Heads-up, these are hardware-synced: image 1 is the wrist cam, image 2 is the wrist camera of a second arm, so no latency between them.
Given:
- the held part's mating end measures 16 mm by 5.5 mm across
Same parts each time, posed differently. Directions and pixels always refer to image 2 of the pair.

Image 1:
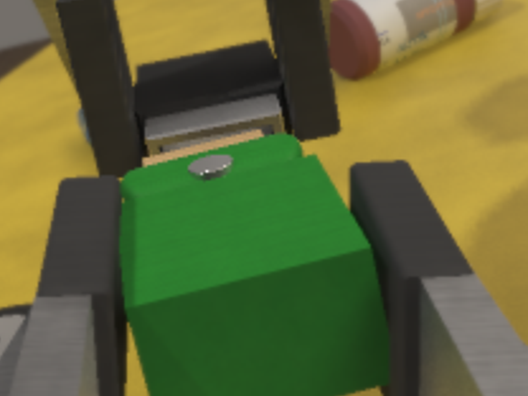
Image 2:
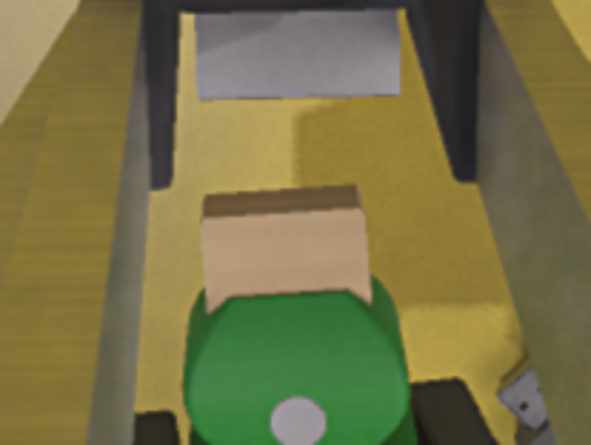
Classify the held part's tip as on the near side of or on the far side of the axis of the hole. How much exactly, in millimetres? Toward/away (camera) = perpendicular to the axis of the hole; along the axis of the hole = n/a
near side, 3 mm
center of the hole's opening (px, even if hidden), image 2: (295, 82)
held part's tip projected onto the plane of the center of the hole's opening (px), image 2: (279, 95)

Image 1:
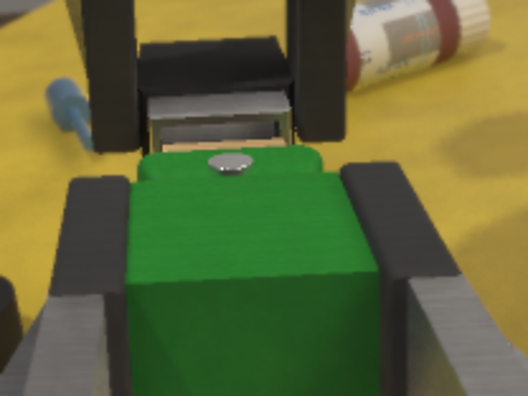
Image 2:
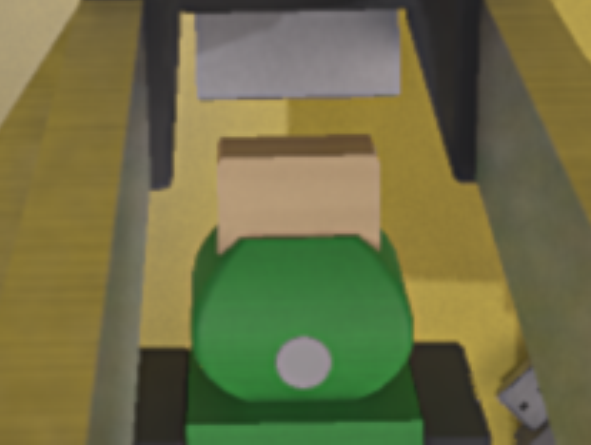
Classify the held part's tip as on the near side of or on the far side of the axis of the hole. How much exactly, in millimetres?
0 mm
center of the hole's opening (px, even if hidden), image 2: (295, 82)
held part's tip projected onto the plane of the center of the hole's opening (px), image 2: (295, 82)

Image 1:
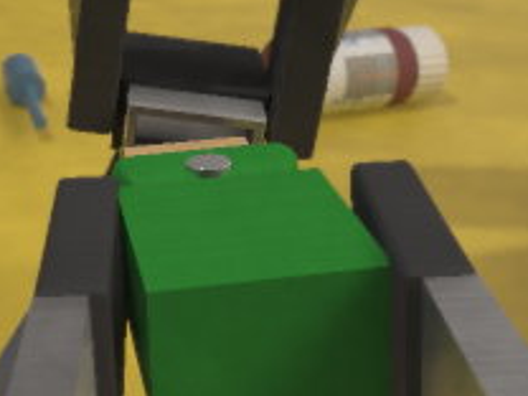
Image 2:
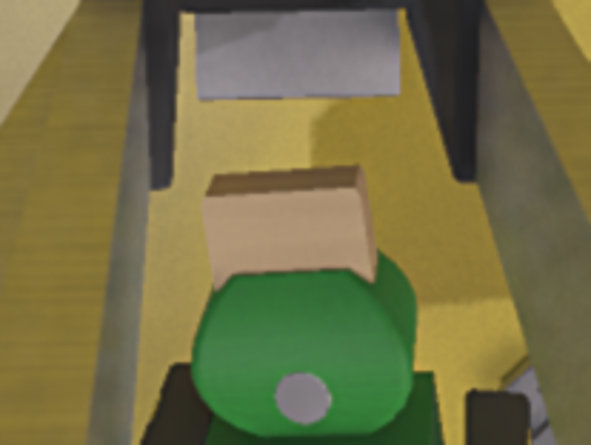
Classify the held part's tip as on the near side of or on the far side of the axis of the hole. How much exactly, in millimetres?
near side, 1 mm
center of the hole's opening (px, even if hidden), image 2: (295, 82)
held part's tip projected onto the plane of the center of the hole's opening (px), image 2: (280, 85)
